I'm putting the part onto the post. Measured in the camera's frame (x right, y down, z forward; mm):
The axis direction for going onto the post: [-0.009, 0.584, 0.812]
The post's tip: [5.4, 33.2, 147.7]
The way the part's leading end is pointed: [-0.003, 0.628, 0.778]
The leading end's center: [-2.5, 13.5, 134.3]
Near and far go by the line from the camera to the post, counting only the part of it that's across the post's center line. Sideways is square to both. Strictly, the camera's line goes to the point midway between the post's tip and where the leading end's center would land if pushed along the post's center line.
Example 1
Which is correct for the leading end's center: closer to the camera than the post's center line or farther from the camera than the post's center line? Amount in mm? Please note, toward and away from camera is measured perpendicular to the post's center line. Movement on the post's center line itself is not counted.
farther, 8 mm

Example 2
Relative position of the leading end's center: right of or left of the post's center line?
left

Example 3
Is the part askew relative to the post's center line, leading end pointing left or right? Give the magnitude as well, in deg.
0 degrees

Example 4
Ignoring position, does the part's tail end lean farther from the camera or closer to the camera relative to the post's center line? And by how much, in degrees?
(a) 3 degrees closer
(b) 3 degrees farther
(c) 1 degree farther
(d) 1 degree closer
b
